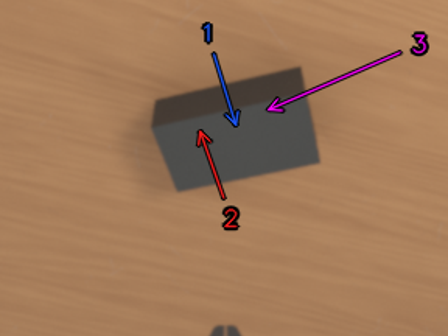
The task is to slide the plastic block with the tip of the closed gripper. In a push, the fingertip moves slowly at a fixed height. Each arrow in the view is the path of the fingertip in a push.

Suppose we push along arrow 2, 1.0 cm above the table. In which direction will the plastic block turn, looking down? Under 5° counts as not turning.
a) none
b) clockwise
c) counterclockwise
b
